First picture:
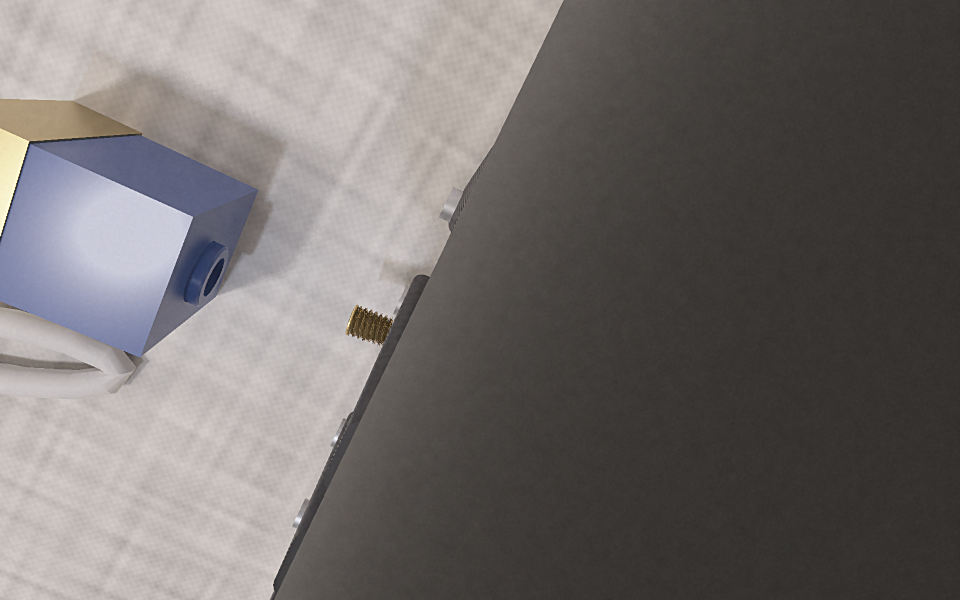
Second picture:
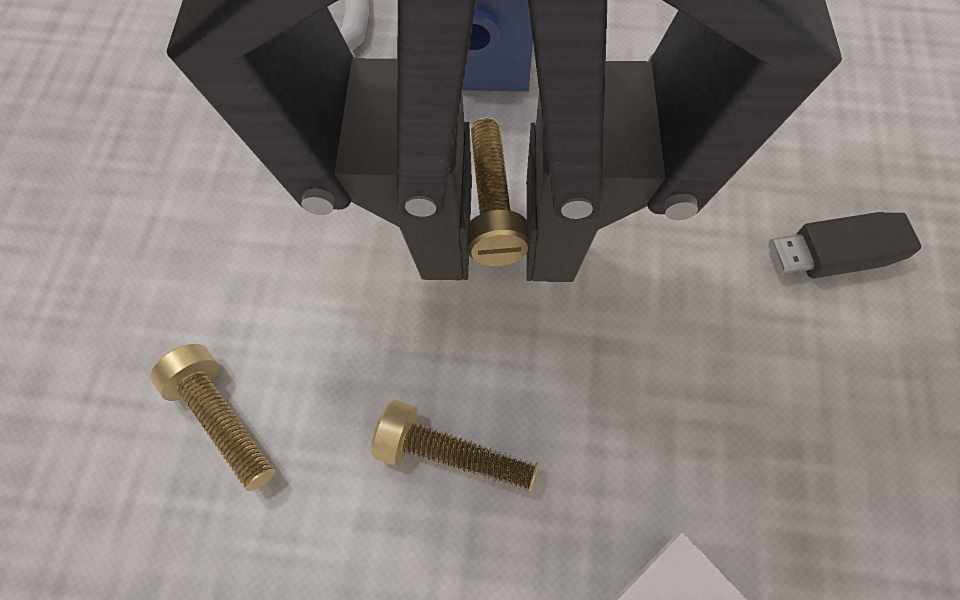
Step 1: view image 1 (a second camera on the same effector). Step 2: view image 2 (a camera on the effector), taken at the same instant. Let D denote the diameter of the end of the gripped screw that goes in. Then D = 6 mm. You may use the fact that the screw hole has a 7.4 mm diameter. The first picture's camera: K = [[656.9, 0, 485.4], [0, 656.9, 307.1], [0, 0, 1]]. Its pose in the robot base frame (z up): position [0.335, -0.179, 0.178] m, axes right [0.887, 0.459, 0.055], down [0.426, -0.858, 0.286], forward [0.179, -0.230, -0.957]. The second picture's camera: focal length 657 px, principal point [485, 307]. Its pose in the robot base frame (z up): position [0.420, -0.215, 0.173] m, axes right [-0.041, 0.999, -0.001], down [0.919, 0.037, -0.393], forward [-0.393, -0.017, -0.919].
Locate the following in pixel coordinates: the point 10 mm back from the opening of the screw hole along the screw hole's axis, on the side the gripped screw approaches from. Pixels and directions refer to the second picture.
[472, 73]
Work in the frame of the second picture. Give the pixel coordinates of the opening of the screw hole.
[473, 37]
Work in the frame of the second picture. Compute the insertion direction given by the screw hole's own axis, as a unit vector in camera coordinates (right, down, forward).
[0.02, -0.92, 0.39]
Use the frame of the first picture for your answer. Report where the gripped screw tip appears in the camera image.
[351, 319]
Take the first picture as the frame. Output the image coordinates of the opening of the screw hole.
[214, 277]
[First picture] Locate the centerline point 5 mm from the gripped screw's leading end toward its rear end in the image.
[377, 328]
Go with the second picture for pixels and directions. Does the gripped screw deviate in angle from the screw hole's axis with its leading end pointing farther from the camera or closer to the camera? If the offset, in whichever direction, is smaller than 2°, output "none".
Farther
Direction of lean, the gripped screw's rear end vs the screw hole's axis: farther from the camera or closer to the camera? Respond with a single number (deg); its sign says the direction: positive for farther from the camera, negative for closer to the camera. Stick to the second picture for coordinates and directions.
-5
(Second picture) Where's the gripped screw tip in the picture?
[485, 127]
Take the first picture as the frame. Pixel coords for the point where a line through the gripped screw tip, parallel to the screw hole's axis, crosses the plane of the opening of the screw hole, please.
[219, 261]
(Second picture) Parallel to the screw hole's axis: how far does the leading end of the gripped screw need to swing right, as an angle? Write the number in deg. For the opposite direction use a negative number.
6
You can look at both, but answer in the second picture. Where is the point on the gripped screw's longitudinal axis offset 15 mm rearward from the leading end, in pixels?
[492, 186]
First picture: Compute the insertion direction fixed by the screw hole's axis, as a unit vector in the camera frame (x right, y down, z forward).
[-0.89, -0.41, -0.17]
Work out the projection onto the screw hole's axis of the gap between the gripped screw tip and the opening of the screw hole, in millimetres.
24.2
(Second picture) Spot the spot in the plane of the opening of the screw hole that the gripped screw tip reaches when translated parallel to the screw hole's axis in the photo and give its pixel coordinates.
[487, 36]
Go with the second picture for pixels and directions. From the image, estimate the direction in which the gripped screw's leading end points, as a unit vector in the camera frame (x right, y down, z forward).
[-0.09, -0.88, 0.47]
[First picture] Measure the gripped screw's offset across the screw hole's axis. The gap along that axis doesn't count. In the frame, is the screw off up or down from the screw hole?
up
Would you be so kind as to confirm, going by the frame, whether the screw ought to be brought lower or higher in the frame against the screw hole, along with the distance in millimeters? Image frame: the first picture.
Lower, 2.8 mm
